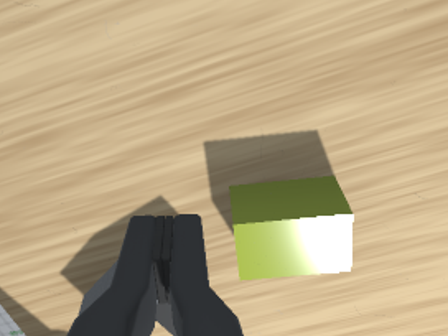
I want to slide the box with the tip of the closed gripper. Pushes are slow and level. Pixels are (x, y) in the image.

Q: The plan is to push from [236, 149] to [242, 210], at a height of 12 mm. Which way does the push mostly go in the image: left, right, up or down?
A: down

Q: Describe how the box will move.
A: It slides, and turns counterclockwise by about 25° (seen from above).
